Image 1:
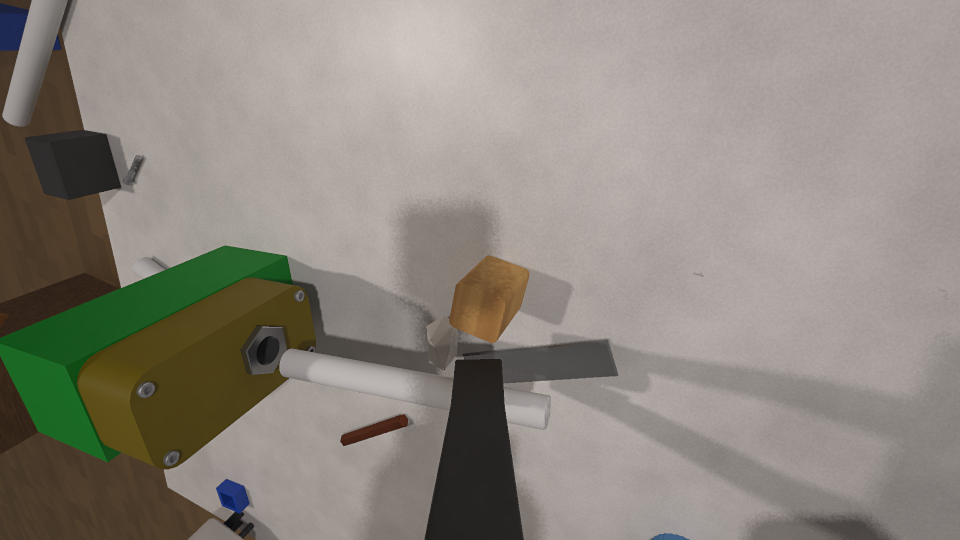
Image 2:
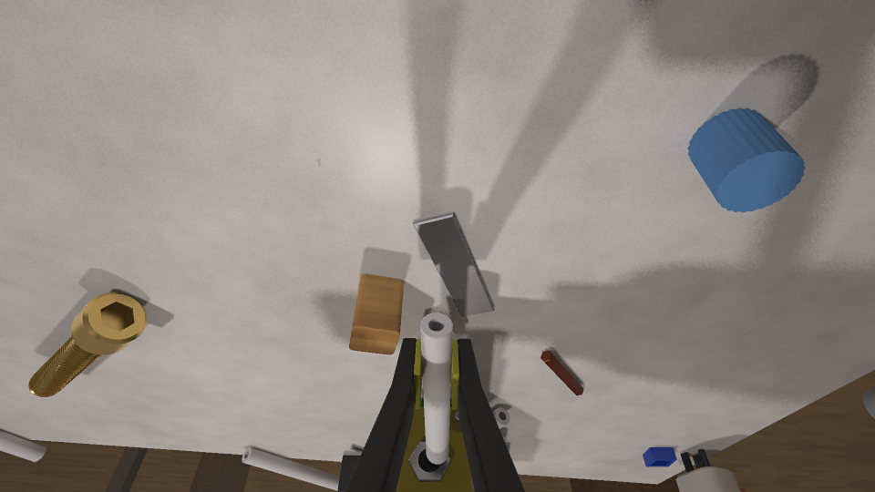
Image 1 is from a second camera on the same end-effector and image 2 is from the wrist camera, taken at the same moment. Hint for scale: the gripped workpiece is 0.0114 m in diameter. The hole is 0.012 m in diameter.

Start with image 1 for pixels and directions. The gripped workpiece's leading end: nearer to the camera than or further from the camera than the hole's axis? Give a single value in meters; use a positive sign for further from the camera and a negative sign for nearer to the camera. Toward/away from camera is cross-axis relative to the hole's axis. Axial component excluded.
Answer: 0.0031

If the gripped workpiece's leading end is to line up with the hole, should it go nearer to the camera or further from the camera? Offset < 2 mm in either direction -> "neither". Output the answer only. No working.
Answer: Nearer

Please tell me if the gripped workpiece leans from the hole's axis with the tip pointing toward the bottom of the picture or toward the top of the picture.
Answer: Down

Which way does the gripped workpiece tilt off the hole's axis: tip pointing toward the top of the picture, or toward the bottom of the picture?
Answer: Down

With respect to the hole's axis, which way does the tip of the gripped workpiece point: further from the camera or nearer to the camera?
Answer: Nearer

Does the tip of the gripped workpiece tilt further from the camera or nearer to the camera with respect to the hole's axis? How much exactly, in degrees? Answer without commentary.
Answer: 3 degrees nearer

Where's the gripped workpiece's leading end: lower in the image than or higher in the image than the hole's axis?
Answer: Lower

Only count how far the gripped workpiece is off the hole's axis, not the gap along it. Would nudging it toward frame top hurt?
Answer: No

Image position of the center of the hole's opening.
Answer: (268, 350)

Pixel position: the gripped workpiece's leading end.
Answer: (289, 362)

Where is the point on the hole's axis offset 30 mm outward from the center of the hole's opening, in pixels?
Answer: (328, 366)

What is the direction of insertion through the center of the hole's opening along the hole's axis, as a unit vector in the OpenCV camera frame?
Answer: [-0.92, -0.14, 0.36]

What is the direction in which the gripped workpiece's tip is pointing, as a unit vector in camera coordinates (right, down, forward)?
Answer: [-0.95, -0.10, 0.30]

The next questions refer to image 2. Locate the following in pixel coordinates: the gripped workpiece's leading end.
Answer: (437, 452)

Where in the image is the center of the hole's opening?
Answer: (429, 459)

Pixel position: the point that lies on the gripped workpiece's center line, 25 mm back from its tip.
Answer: (437, 429)

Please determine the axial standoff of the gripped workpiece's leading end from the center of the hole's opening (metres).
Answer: 0.0093

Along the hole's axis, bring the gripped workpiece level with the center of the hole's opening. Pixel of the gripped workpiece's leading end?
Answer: (437, 458)

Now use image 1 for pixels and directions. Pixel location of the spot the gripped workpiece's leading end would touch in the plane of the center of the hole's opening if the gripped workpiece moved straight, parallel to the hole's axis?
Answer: (271, 357)

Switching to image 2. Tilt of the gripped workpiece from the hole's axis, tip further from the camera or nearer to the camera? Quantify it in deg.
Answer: 4 degrees nearer

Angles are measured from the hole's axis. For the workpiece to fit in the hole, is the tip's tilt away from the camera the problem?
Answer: No
